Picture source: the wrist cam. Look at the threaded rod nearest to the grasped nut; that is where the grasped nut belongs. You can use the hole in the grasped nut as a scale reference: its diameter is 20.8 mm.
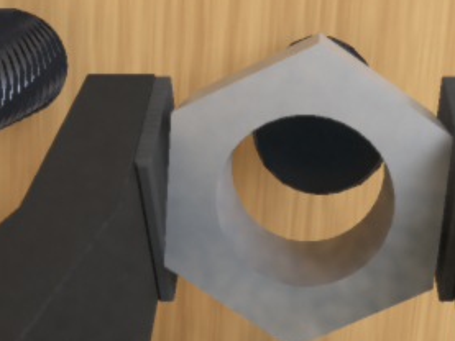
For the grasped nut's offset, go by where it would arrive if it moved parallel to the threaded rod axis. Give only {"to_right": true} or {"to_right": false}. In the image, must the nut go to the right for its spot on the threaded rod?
{"to_right": true}
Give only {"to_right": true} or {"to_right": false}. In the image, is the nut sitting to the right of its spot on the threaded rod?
{"to_right": false}
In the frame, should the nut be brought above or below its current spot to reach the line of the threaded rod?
Above
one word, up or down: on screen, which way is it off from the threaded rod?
down
